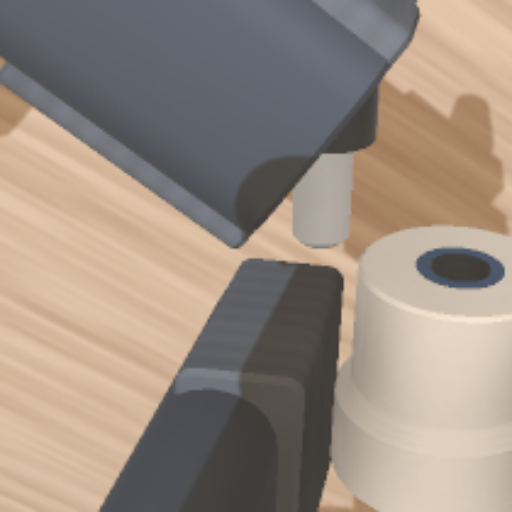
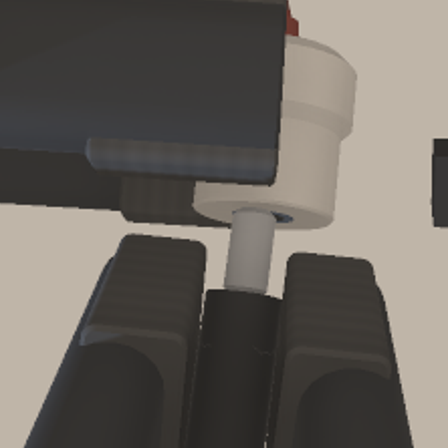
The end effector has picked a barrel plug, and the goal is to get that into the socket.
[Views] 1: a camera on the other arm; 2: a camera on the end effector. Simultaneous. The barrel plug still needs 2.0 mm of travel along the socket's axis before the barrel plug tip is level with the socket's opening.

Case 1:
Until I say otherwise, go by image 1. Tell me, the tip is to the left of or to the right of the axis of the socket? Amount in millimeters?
13.8 mm left
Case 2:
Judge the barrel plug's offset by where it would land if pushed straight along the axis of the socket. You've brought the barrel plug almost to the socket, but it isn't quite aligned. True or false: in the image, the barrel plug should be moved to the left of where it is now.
False
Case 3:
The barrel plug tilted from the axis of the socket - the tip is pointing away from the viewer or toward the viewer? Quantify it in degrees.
1° away
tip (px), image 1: (320, 239)
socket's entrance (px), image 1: (460, 267)
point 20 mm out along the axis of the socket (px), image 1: (481, 73)
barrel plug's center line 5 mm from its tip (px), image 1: (322, 192)
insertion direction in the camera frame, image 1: [-0.10, 0.92, 0.37]
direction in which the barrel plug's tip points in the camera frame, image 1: [-0.09, 0.92, 0.39]
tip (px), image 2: (255, 210)
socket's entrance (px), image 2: (262, 216)
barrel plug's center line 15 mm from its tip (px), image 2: (240, 328)
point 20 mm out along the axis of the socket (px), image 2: (247, 358)
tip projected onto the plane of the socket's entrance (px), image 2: (257, 195)
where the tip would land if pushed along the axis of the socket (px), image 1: (319, 258)
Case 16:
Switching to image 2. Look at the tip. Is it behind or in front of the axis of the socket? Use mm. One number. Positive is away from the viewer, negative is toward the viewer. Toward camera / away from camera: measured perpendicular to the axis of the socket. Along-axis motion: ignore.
-13.7
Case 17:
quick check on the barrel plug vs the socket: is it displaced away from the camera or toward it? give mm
toward the camera, 13.7 mm
